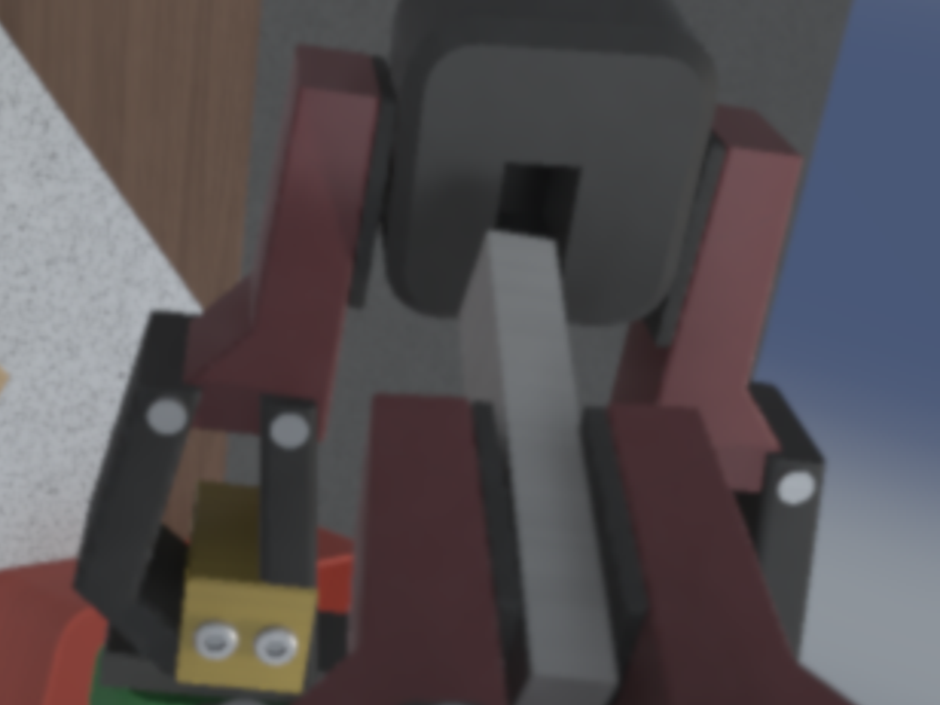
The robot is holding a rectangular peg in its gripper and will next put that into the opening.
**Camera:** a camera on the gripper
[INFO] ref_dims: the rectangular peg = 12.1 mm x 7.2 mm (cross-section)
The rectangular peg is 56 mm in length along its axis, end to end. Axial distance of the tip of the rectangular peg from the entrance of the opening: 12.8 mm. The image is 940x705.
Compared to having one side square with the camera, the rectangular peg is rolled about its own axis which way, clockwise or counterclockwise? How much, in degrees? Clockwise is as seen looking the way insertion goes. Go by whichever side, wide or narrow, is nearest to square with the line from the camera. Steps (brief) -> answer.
Across its leading end, its midline runs from (473, 274) to (536, 284)
Square to the camera, that would run from (472, 284) to (538, 275)
So it's rolled about 21° clockwise
Final answer: 21° clockwise
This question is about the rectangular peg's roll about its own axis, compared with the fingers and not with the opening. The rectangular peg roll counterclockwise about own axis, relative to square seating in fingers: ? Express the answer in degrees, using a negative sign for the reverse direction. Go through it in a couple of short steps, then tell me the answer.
Across its leading end, its midline runs from (473, 274) to (536, 284)
Square in the fingers, that would run from (472, 277) to (537, 281)
So it's rolled about 7° clockwise
Final answer: -7
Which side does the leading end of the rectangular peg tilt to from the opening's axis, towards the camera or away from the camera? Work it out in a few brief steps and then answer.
If it were straight, the rectangular peg would be seen about 30° from end-on
It's seen about 41° from end-on
Its tail end leans 41 - 30 = 11° away from the camera, so its leading end points towards the camera
Final answer: towards
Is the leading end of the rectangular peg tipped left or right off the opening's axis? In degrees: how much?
5° right
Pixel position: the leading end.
(505, 279)
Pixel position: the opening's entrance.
(534, 220)
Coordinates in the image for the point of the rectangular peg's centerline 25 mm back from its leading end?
(523, 449)
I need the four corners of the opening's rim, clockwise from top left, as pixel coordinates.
(504, 161), (582, 166), (562, 276), (487, 272)
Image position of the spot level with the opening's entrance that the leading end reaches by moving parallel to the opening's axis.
(491, 225)
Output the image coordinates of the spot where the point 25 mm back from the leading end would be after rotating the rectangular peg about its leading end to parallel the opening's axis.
(536, 407)
